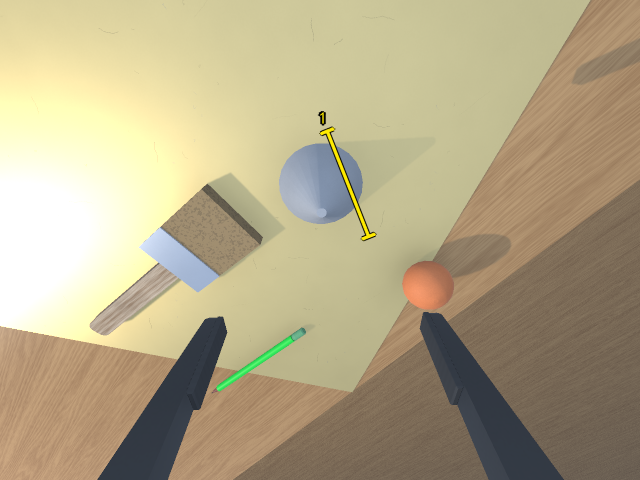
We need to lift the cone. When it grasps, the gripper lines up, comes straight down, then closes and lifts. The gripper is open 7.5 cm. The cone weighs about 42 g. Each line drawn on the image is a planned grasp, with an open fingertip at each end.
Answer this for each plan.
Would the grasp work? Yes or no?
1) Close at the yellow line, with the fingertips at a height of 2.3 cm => No
